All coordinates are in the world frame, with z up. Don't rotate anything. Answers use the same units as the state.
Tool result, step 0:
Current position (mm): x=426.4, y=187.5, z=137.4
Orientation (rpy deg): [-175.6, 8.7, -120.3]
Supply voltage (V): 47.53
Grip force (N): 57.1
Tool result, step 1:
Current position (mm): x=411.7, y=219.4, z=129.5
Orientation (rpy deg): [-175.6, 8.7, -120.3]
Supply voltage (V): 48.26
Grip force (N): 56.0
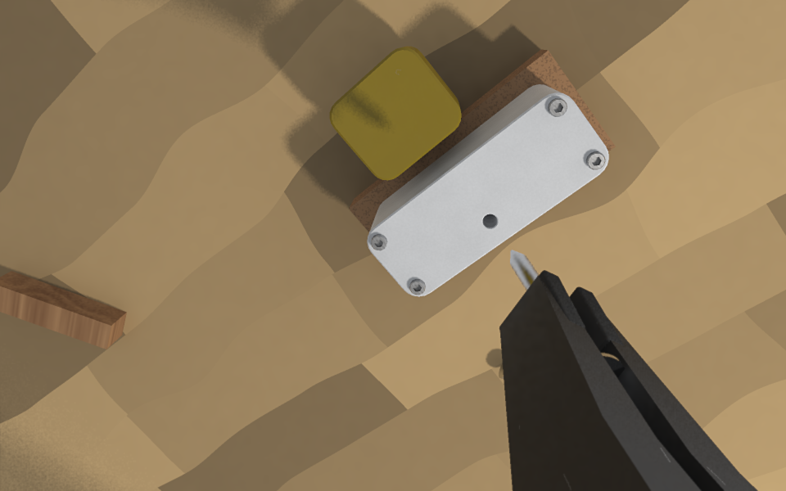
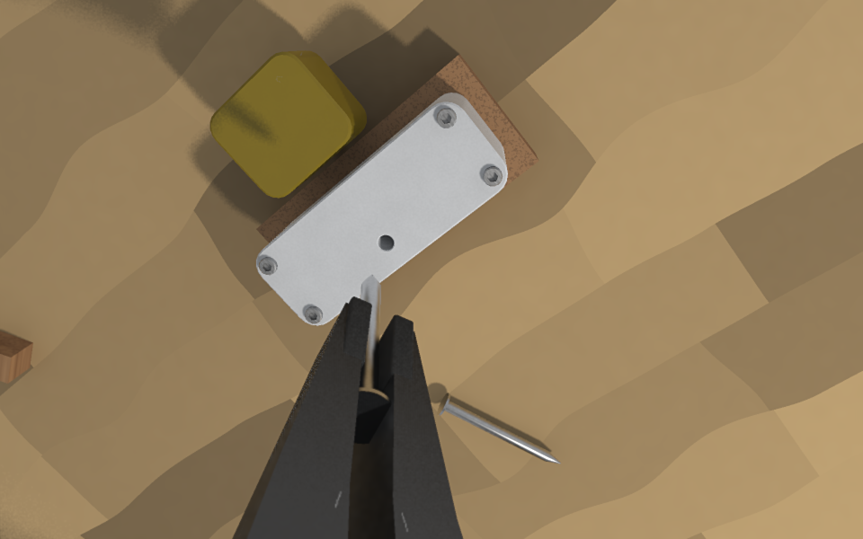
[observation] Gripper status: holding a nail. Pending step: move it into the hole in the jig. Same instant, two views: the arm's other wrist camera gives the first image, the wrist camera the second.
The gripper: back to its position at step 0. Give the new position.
x=426.4, y=187.5, z=137.4

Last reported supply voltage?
48.26 V

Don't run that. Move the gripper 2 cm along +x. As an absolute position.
x=431.7, y=219.4, z=129.5
